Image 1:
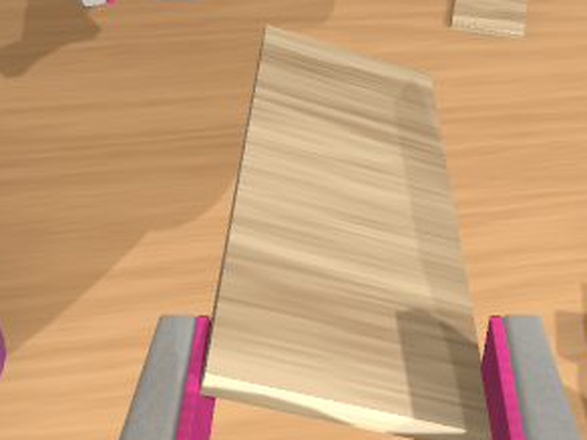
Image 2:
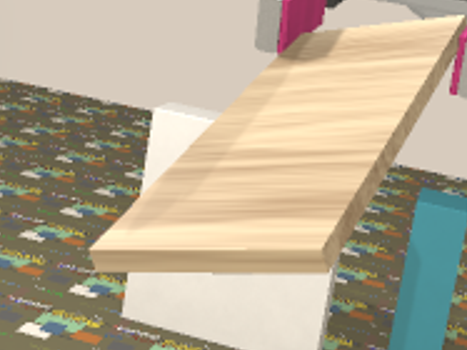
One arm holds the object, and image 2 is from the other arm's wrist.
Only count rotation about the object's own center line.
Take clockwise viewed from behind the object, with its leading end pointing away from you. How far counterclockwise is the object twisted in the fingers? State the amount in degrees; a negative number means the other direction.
-19

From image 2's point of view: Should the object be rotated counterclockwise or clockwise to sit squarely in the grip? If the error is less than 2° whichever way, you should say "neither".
clockwise
